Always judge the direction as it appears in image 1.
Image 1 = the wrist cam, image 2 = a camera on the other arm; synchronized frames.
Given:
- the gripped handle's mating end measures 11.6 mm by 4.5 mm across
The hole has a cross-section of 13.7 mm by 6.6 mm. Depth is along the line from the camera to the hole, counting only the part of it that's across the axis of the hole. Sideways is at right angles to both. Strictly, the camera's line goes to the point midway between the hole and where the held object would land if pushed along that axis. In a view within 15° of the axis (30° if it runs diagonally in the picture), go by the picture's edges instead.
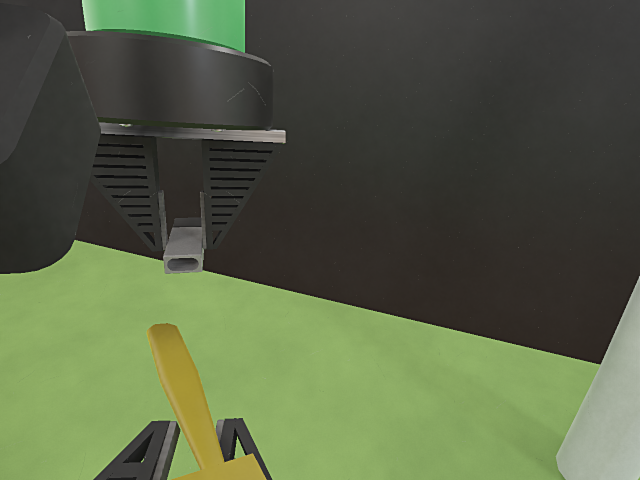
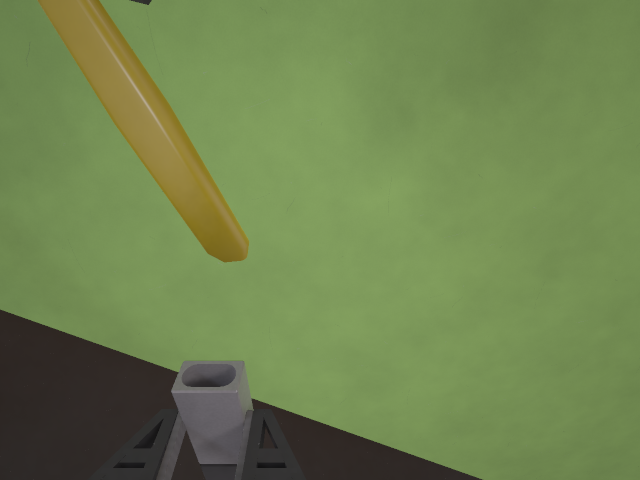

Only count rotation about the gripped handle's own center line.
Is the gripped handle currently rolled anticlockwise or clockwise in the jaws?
Clockwise
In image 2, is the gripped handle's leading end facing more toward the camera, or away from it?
Away
